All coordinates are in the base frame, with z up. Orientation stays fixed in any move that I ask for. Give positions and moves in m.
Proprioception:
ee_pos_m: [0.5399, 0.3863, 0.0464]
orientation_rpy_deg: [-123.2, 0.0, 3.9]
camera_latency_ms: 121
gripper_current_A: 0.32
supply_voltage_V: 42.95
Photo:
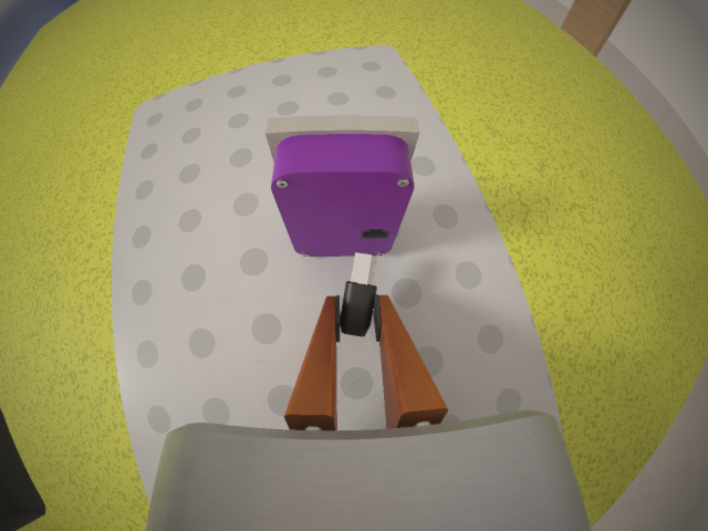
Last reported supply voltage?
42.95 V
